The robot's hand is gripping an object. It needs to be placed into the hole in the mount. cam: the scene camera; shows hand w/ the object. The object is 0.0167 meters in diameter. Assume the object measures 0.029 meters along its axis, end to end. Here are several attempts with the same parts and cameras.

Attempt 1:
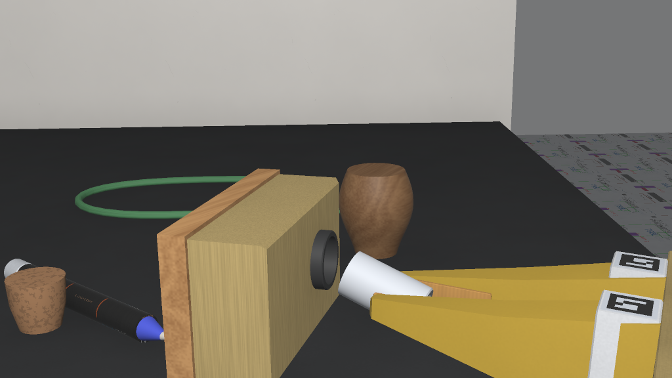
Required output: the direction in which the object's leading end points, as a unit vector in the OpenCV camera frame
[-0.86, -0.42, 0.27]

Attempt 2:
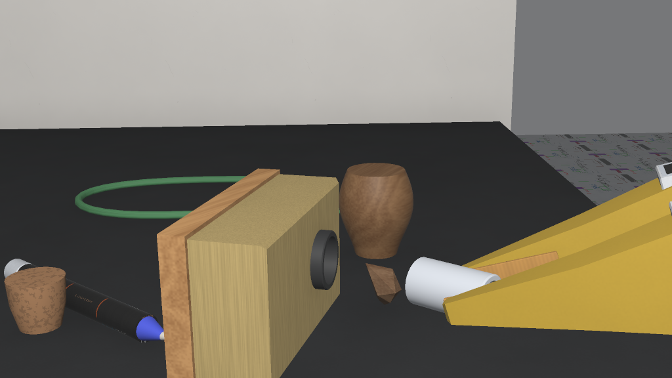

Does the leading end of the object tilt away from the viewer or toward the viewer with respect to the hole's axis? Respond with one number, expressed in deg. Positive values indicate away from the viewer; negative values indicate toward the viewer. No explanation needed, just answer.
25

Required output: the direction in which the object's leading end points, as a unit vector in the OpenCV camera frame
[-0.75, -0.14, 0.65]

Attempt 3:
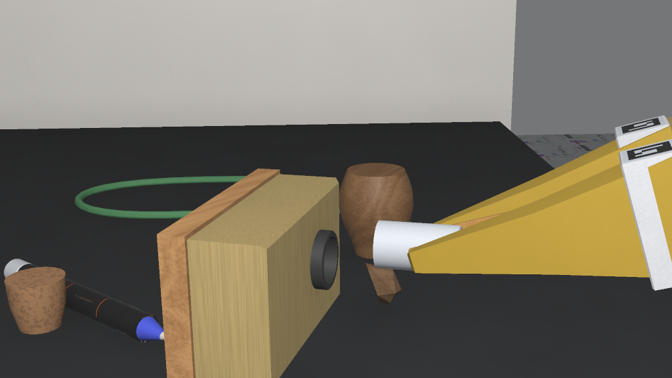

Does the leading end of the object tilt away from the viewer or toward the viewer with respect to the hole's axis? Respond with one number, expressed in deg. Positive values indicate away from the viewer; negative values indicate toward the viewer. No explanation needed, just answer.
-1

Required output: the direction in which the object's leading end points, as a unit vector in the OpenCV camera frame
[-0.97, -0.05, 0.25]

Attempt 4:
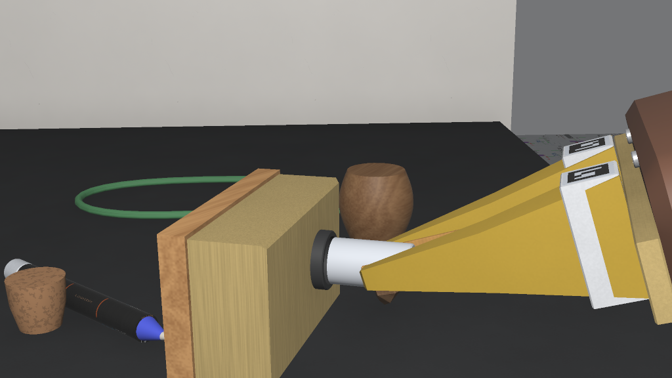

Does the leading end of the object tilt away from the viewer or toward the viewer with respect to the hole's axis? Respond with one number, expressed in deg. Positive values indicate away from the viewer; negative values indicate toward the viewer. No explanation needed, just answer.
0

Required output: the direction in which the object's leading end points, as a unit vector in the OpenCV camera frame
[-0.96, -0.06, 0.26]

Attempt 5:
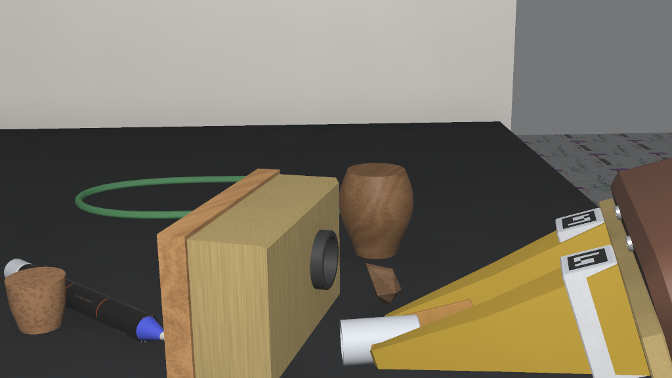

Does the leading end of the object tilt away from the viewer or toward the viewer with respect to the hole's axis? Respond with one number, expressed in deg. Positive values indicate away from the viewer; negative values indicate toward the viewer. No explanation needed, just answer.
-18

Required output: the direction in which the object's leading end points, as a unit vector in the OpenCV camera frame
[-1.00, 0.06, -0.07]
